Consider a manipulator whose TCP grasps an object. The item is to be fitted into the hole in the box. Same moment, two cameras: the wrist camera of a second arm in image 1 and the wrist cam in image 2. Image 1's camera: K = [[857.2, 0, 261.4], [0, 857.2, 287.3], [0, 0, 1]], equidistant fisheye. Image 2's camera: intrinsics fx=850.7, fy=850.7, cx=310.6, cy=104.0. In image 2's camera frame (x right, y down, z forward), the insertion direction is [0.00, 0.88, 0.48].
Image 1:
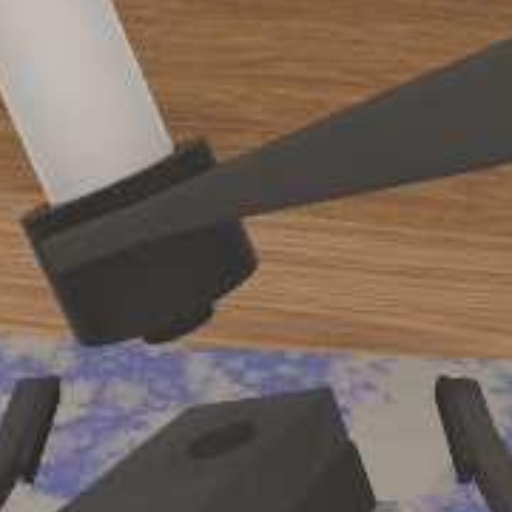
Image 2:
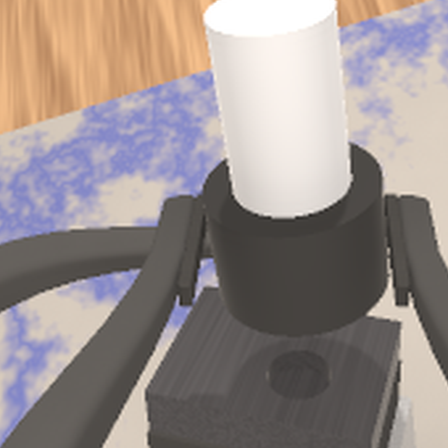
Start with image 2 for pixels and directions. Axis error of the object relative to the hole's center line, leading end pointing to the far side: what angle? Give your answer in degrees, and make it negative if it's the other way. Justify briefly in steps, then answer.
Leading end at (306, 297)
50 mm back along its center line: (280, 88)
If it were straight, that would be at (306, 87)
The difference has a component of 0.3 px to the far side
At about 2.5 px/mm, that's 0.3 / 2.5 = 0.1 mm
Its rear end leans asin(0.1 / 50) = 0° that way
So: 0

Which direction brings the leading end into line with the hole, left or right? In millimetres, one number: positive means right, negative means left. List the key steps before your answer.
Leading end at (306, 297), hole at (299, 374)
Gap along the axis ≈ 22.4 mm
Pushed straight in, it lands at (307, 373)
Its miss has a component of 7.9 px right
Scale that way ≈ 4.45 px/mm
Offset = 7.9 / 4.45 = 1.8 mm
So: -1.8

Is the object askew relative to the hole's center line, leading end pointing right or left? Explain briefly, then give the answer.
Leading end at (306, 297)
50 mm back along its center line: (280, 88)
If it were straight, that would be at (306, 87)
The difference has a component of 26.3 px left
At about 5.43 px/mm, that's 26.3 / 5.43 = 4.8 mm
Its rear end leans asin(4.8 / 50) = 6° that way, so its leading end points right
So: right
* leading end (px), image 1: (179, 326)
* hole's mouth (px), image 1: (221, 440)
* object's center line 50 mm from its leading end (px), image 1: (64, 67)
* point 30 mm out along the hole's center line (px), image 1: (160, 290)
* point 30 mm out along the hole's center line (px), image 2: (298, 269)
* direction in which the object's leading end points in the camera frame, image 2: [0.10, 0.88, 0.47]
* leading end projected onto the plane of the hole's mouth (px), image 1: (224, 436)
